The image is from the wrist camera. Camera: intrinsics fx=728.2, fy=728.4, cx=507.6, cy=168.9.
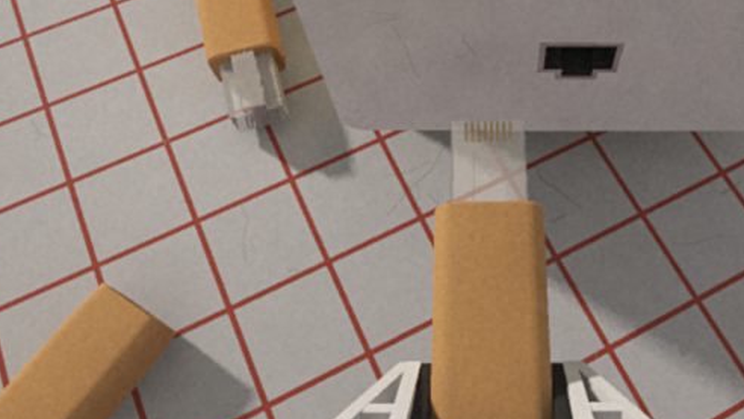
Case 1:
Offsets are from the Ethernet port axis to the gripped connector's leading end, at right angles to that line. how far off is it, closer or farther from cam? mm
closer, 1.2 mm
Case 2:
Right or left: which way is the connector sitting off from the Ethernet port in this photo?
left
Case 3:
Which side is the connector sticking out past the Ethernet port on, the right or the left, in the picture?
left
